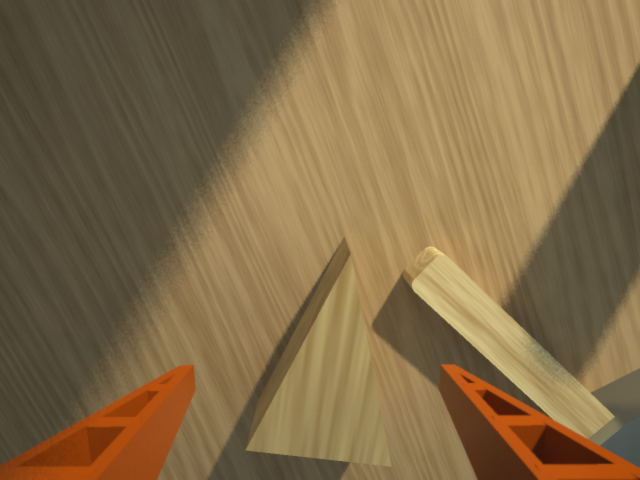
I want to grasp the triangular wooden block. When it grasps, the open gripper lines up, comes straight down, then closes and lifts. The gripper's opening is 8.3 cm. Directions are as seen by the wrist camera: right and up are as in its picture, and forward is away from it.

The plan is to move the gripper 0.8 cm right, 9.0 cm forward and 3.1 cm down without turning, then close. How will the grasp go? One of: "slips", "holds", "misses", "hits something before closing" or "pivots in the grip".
holds

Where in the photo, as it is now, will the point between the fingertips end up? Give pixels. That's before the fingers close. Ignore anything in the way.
(332, 372)

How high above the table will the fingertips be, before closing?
1.4 cm

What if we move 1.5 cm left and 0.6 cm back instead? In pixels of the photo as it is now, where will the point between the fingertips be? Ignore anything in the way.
(272, 384)

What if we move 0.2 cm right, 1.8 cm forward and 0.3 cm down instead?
(322, 366)

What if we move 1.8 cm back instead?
(317, 401)

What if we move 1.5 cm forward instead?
(317, 362)

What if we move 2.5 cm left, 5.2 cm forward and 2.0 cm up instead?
(266, 295)

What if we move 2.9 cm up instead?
(317, 290)

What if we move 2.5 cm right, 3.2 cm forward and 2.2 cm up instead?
(377, 297)
